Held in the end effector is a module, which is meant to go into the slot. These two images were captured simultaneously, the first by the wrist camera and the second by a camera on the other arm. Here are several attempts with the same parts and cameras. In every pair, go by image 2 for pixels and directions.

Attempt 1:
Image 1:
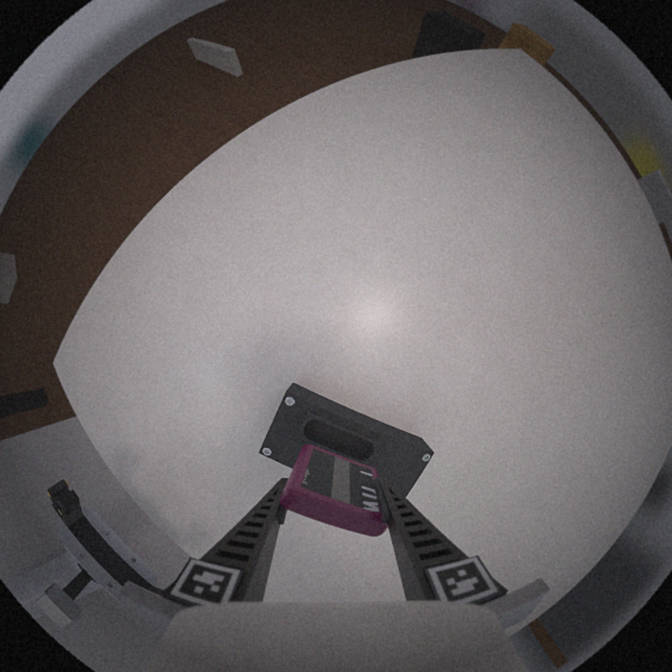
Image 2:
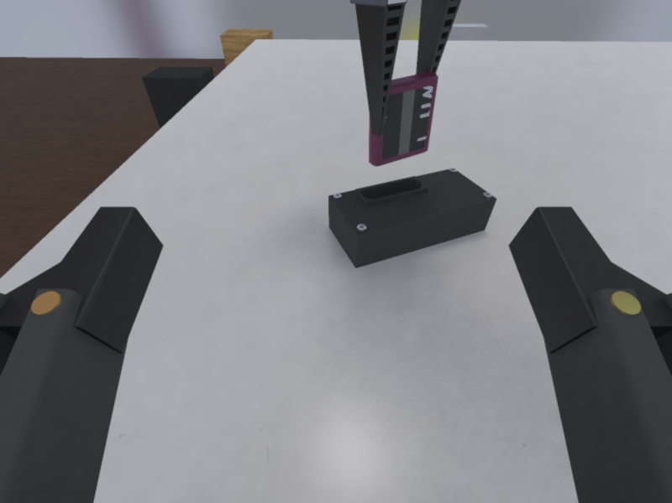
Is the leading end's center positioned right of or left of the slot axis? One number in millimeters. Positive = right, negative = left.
2

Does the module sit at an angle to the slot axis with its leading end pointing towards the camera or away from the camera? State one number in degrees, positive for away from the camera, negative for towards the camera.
2

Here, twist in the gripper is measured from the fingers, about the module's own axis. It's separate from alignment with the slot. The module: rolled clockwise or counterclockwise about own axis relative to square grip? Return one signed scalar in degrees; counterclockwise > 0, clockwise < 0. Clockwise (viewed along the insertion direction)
-23

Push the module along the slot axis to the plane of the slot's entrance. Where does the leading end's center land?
(394, 190)

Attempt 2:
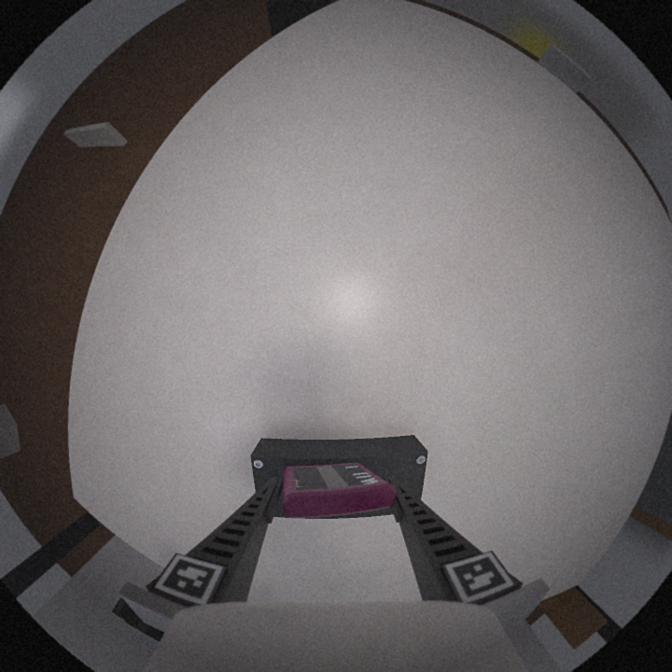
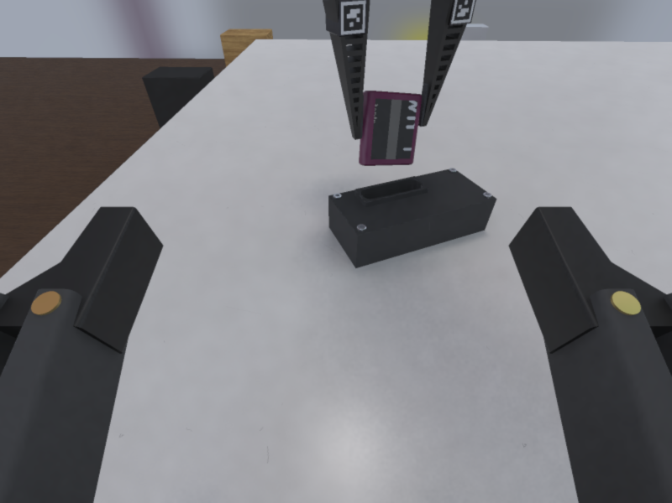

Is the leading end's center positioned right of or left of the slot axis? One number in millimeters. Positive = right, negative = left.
-7

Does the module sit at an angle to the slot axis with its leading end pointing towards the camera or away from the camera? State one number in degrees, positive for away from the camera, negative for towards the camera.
-19

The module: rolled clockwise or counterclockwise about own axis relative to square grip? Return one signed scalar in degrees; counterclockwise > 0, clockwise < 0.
2

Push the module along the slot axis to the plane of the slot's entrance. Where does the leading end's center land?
(384, 179)

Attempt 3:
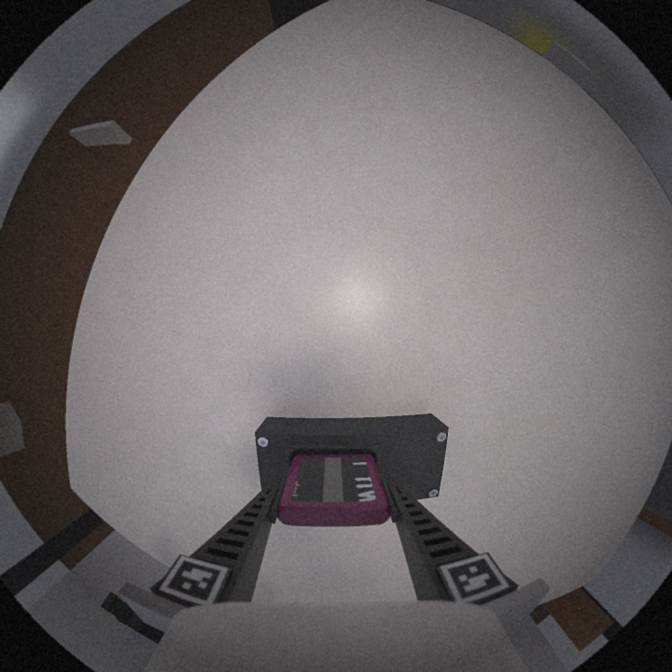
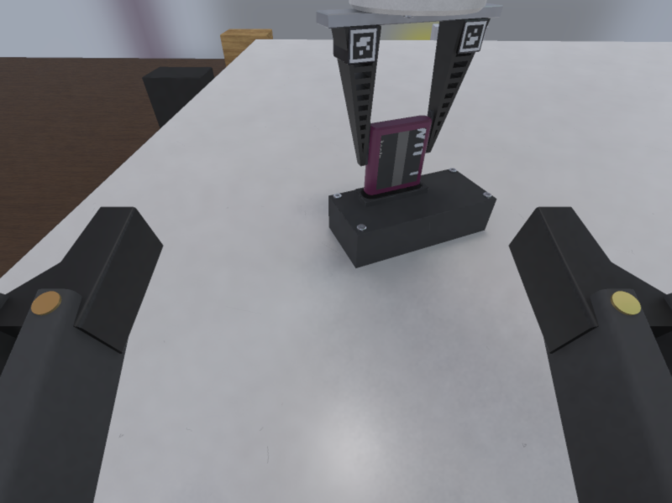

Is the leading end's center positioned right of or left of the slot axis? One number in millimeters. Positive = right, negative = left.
0

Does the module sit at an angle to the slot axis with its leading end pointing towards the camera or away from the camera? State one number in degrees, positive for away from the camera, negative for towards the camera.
0

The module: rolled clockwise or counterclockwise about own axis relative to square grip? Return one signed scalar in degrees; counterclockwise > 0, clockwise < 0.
0

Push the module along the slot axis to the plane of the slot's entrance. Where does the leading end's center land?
(391, 188)

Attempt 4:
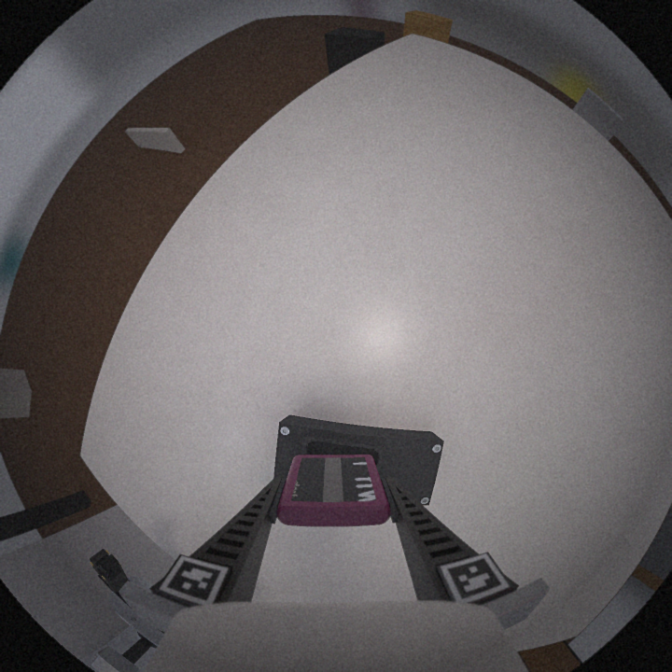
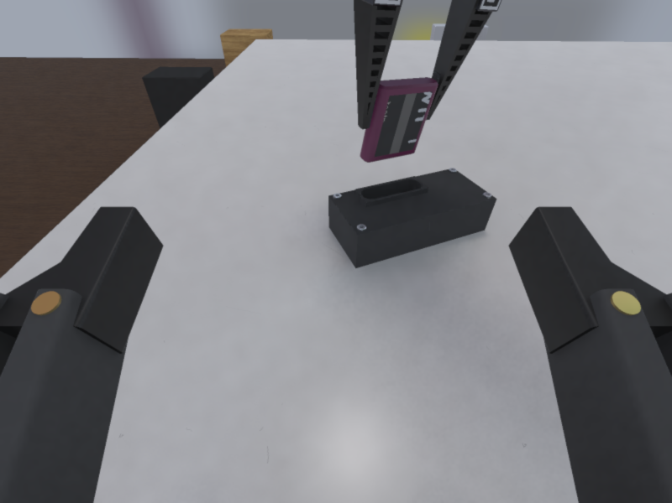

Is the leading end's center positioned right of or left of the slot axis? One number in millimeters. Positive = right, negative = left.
-6

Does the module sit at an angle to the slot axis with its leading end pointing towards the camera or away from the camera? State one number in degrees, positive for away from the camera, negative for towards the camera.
3

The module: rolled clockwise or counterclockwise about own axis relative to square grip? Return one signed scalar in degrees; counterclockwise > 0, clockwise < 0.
0

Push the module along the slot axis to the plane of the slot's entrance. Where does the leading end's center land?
(384, 186)

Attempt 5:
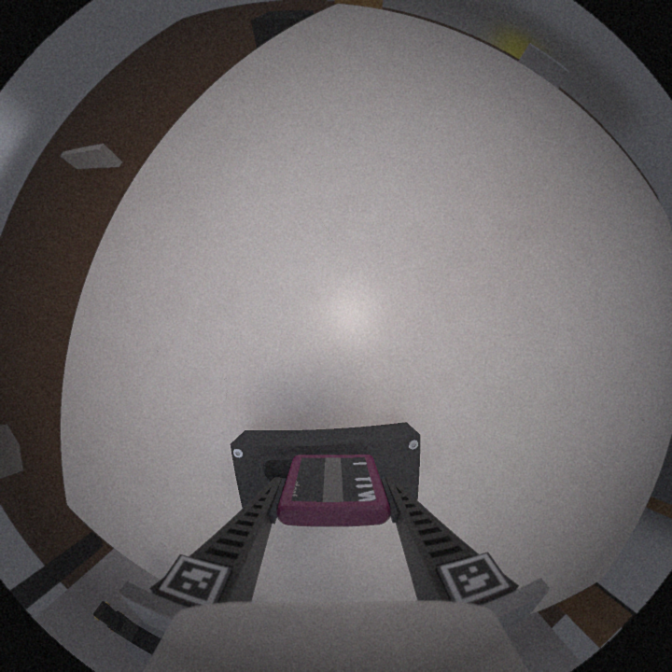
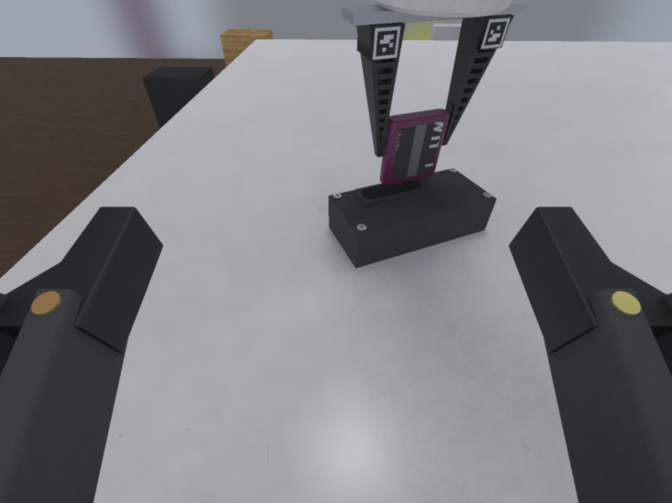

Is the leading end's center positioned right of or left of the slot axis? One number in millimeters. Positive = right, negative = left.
11

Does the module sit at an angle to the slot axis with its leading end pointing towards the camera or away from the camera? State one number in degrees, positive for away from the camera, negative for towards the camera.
4

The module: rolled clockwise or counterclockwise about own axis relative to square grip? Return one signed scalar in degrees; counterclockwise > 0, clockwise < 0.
0

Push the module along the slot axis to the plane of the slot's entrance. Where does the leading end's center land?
(406, 180)
